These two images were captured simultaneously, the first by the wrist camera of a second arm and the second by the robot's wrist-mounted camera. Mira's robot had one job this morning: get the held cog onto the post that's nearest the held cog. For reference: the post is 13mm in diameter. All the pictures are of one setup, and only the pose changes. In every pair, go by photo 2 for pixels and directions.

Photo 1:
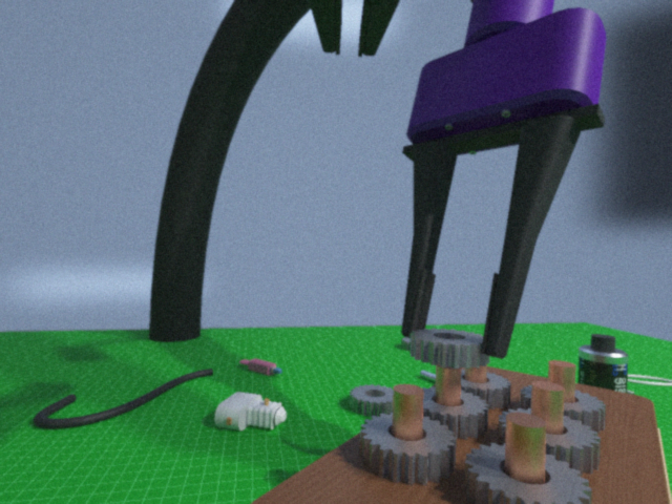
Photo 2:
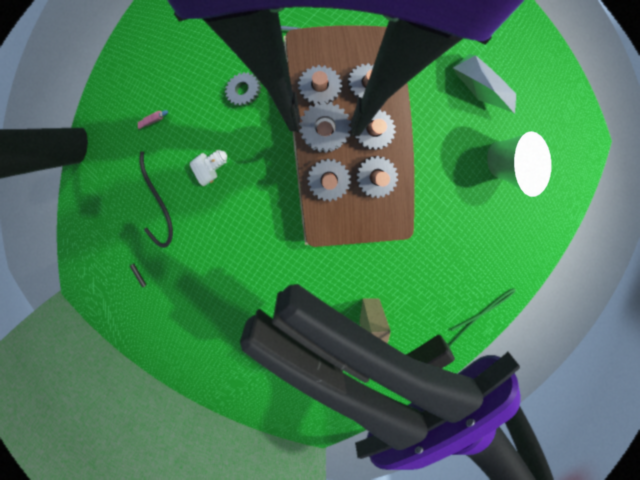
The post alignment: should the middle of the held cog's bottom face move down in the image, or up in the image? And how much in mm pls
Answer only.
0.0 mm

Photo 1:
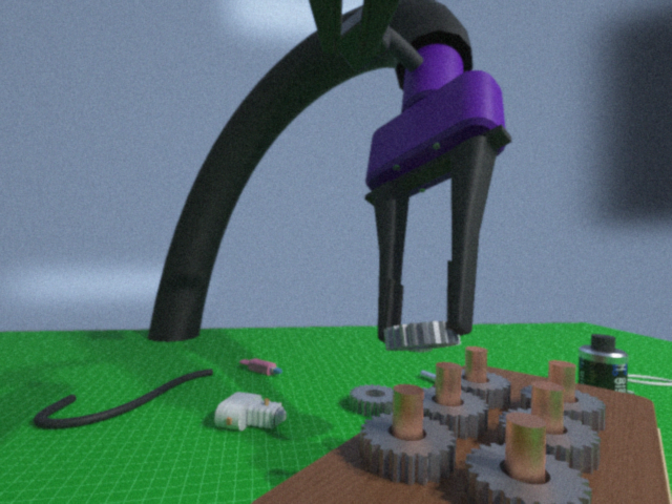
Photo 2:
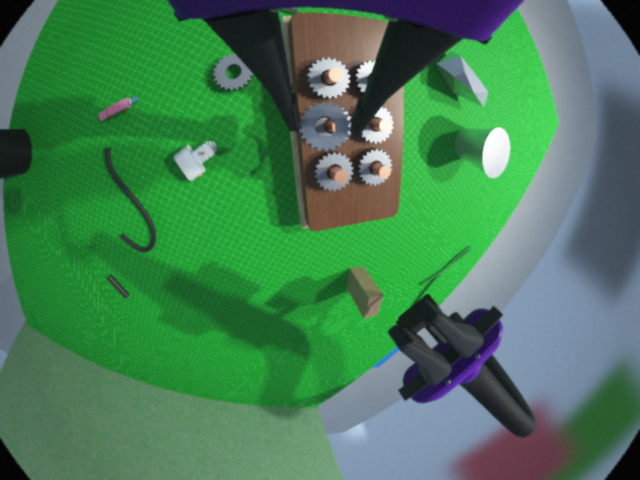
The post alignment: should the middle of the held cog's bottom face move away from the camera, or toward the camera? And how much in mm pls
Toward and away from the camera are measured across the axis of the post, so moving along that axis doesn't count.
Away, 14.8 mm

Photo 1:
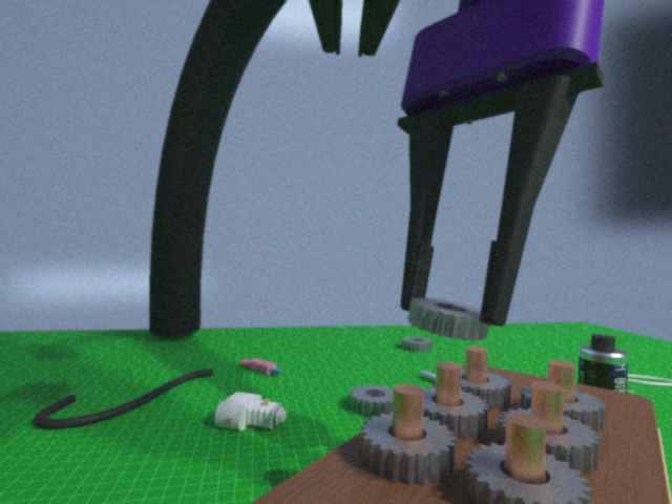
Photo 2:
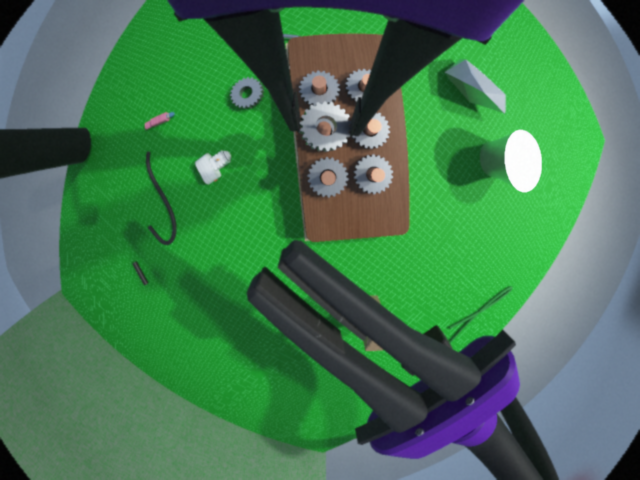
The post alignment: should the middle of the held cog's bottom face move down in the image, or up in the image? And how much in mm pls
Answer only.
Up, 3.4 mm

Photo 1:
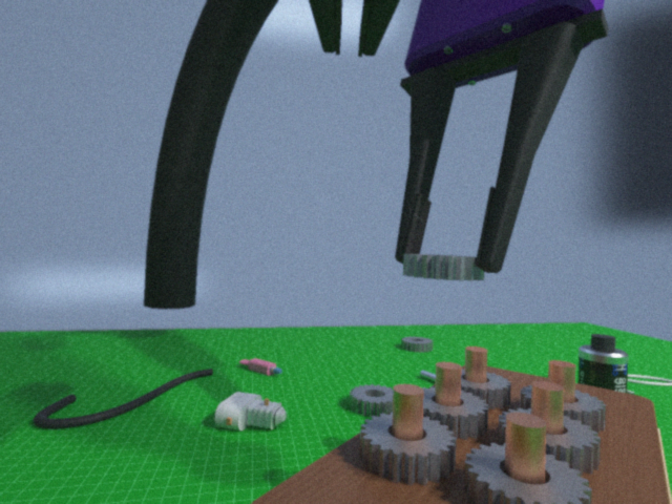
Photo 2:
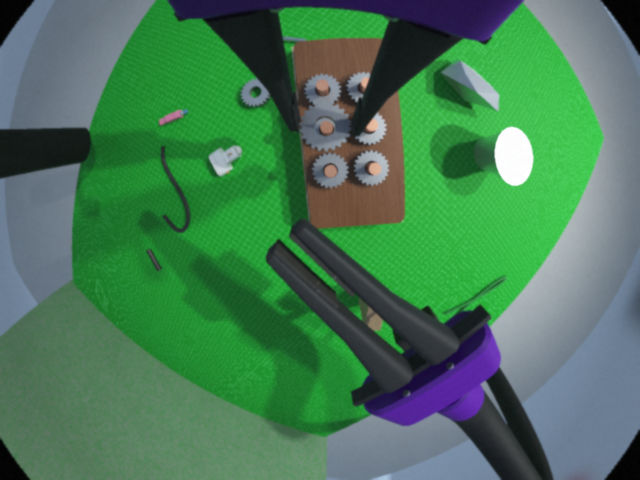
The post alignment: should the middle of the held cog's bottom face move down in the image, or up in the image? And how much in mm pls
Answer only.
Up, 7.1 mm
